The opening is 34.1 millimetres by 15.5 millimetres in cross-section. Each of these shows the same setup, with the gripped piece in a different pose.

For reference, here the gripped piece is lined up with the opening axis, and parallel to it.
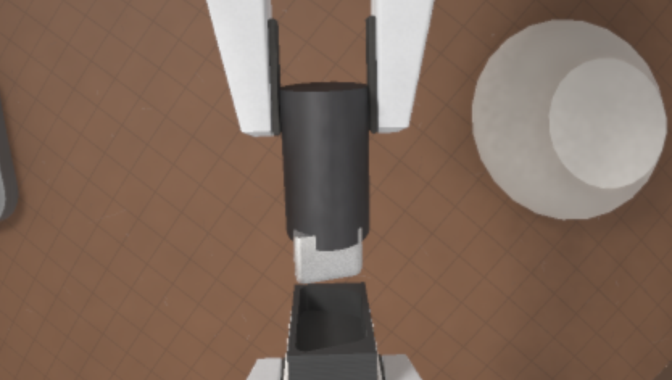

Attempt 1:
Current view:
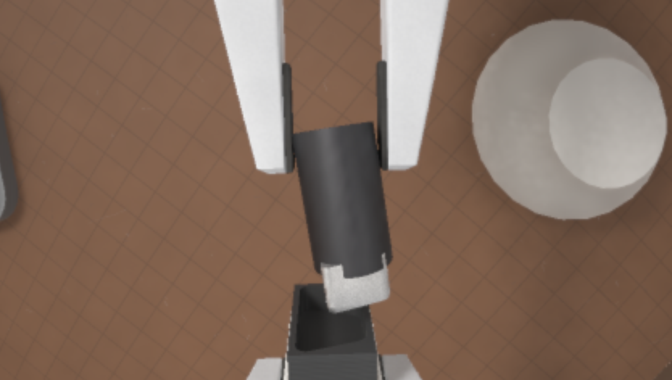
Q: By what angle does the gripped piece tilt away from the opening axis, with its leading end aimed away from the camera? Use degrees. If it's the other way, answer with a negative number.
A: -8
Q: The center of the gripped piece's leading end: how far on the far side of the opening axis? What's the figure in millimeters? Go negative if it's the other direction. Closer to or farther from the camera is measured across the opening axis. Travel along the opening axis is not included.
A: 2.1
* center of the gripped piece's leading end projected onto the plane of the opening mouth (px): [357, 309]

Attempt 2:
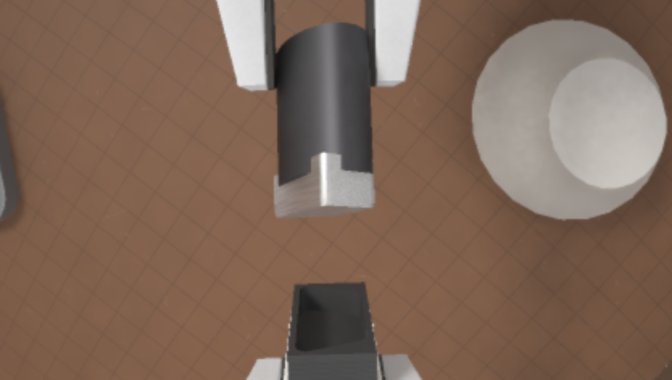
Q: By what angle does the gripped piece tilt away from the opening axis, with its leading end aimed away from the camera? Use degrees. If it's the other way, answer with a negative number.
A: -21
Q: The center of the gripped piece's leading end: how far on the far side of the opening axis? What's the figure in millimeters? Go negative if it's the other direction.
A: -0.6
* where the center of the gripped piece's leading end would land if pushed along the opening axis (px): [328, 315]

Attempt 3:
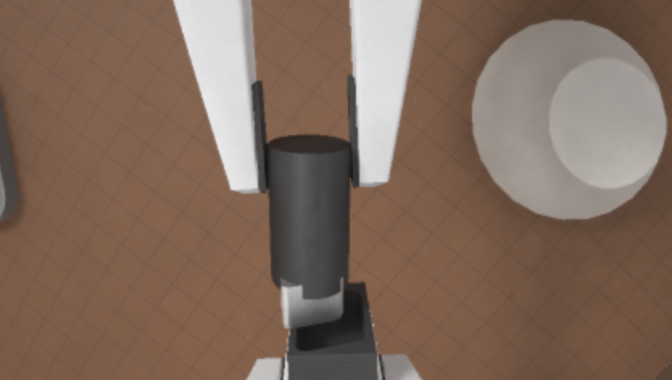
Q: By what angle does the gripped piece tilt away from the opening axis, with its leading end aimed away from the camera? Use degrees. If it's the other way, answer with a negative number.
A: -1
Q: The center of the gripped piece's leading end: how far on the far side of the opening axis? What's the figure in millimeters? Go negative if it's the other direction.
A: 4.8
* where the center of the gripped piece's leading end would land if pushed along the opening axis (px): [310, 306]

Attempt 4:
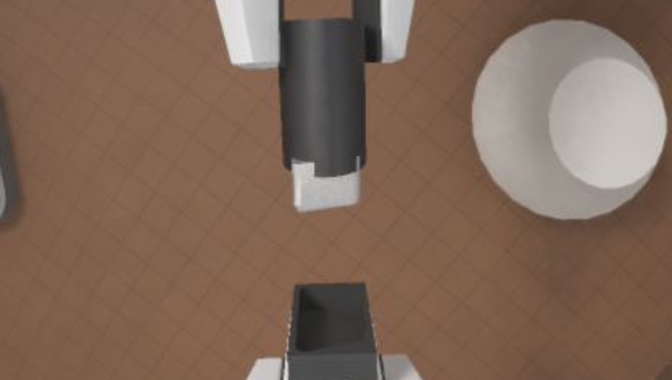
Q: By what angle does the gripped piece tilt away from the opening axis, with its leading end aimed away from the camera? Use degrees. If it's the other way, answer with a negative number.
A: 2
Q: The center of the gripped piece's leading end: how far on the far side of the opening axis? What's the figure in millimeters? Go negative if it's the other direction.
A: 4.8
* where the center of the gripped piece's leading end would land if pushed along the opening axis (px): [328, 305]

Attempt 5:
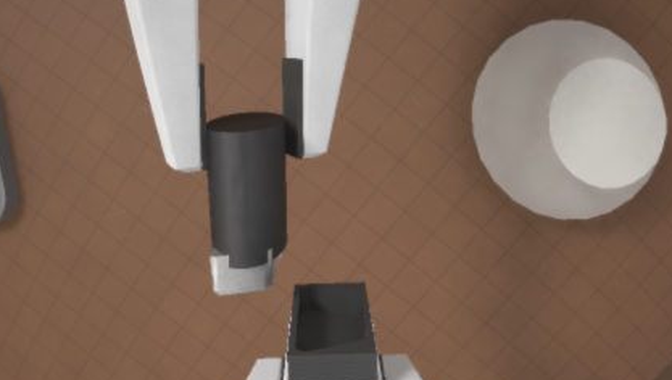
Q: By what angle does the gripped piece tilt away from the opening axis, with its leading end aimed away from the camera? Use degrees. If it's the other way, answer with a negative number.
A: 2
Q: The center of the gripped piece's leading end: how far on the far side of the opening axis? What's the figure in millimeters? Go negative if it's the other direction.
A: 15.5
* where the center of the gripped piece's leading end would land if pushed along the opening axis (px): [253, 292]

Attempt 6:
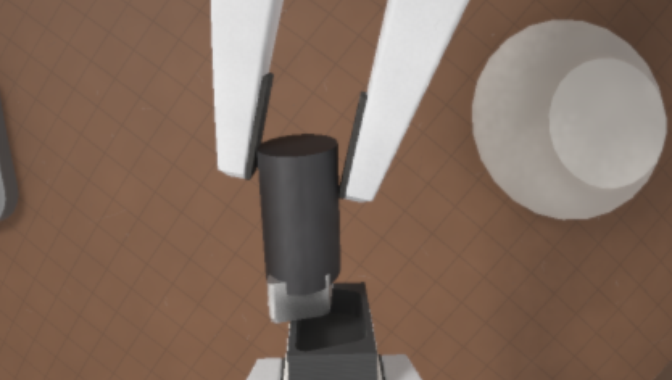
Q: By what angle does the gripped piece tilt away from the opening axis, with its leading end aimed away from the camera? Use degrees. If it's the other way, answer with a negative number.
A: 0
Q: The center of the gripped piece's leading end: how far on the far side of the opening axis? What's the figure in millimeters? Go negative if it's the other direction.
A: 10.0
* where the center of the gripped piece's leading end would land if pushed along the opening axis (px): [305, 297]

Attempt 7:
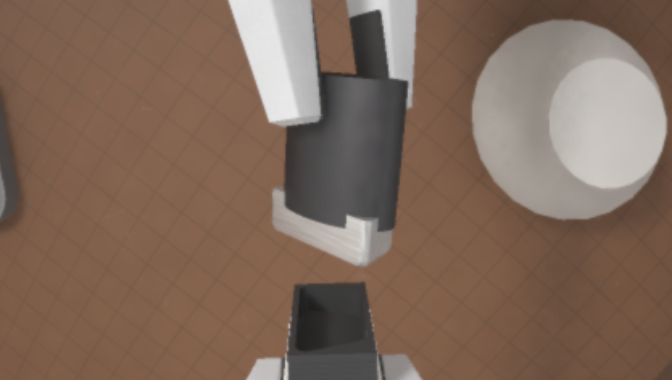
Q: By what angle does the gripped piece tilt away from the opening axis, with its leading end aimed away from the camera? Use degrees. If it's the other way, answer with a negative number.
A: 0
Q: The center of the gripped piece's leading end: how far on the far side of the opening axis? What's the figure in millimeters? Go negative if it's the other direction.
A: 3.8
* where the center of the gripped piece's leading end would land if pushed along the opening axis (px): [336, 307]
